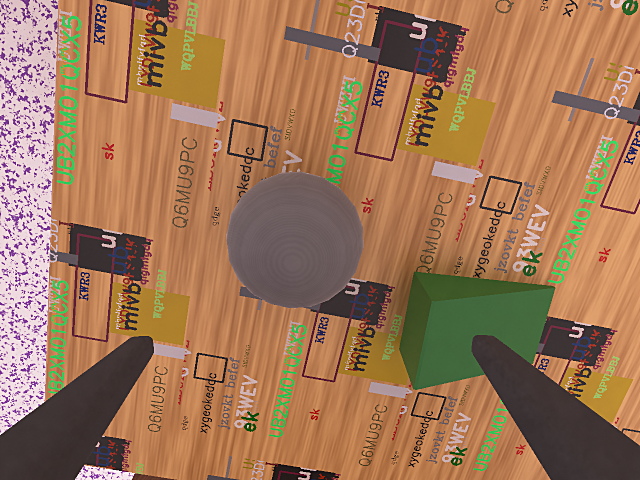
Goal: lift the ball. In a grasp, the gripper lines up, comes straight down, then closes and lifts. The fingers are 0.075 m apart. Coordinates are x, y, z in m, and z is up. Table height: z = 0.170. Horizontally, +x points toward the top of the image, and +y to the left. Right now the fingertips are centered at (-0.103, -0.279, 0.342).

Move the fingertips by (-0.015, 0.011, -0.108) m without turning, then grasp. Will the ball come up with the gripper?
No

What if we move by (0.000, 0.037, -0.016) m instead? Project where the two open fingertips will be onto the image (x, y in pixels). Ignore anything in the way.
(36, 315) and (315, 314)

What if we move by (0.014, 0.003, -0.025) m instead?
(169, 253) and (437, 253)

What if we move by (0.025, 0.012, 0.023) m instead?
(13, 287) and (462, 287)

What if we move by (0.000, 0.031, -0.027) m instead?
(79, 298) and (335, 297)

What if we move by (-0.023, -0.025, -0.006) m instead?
(268, 410) and (550, 408)

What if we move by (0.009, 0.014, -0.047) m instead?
(159, 245) and (384, 245)

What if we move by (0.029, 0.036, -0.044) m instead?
(75, 189) and (316, 189)

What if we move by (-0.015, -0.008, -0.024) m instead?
(216, 348) and (466, 347)
